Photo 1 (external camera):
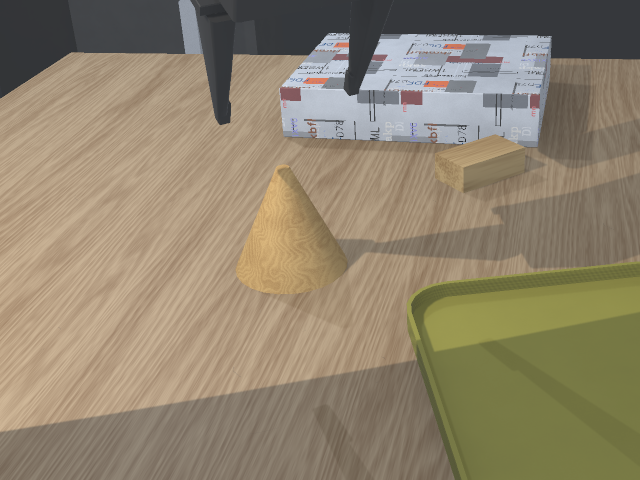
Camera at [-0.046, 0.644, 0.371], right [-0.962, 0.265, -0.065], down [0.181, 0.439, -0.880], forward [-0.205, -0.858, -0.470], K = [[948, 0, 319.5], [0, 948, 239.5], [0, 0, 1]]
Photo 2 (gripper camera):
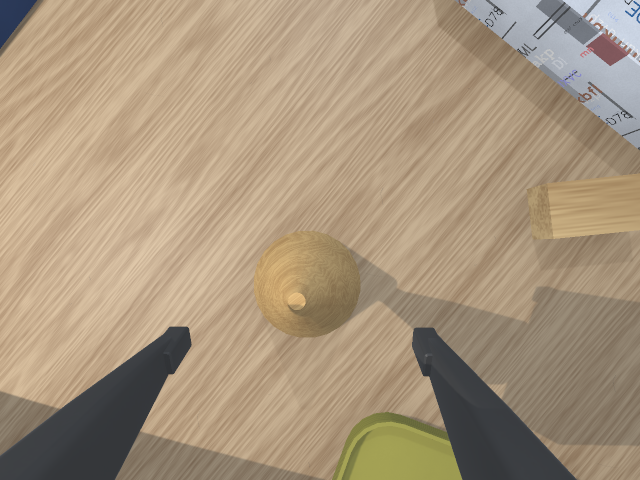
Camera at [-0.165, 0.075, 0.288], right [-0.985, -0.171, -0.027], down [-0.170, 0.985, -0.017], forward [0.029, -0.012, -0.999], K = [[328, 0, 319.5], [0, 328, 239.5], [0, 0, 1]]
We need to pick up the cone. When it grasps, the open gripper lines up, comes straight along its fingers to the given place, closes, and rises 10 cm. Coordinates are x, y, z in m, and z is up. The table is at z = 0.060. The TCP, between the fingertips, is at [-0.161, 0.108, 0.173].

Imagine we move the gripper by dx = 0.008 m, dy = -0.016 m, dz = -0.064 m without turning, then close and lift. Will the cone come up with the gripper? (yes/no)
no

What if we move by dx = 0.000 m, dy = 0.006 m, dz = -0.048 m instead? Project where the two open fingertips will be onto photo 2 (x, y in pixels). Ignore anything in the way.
[227, 322] and [384, 323]

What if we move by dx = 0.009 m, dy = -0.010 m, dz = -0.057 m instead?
[223, 285] and [371, 285]

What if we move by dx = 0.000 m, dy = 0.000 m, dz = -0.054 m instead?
[234, 307] and [385, 307]

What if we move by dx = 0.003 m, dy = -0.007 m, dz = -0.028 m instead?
[213, 301] and [390, 301]

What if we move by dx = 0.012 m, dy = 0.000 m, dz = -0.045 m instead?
[205, 306] and [363, 306]

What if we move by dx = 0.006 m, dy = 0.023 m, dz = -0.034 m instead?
[200, 363] and [372, 365]

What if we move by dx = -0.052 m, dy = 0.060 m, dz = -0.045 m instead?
[312, 452] and [475, 454]

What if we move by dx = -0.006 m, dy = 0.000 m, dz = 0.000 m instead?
[208, 339] and [430, 340]
